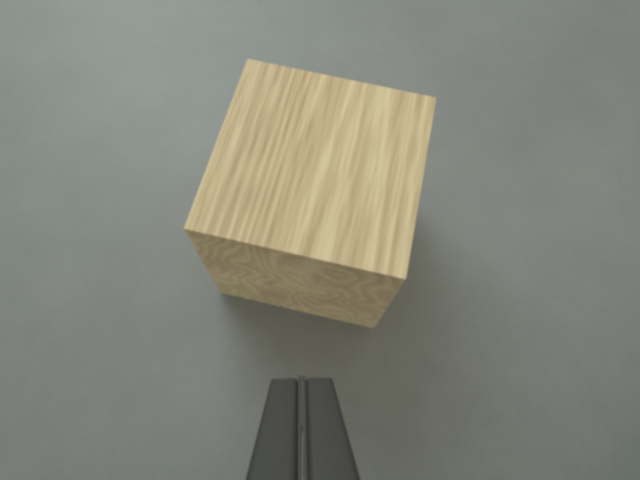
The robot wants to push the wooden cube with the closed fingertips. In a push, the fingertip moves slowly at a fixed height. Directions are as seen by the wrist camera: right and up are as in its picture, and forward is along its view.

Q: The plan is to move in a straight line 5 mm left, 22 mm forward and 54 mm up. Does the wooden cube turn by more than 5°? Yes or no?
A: Yes

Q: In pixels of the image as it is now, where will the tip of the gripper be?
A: (286, 161)

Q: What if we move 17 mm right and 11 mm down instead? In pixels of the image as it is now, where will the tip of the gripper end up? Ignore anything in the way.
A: (384, 453)
